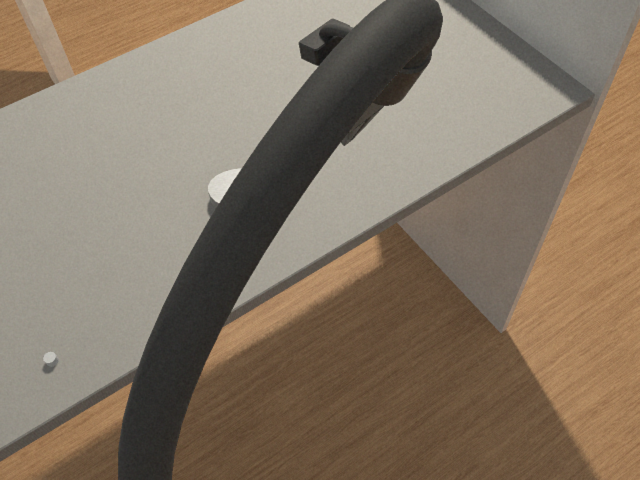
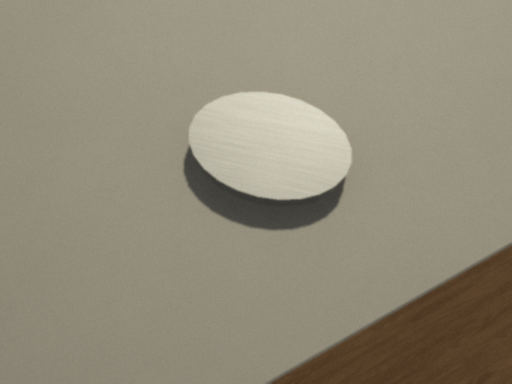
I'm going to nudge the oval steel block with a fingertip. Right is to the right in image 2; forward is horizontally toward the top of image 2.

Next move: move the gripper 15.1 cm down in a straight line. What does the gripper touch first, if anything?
Nothing
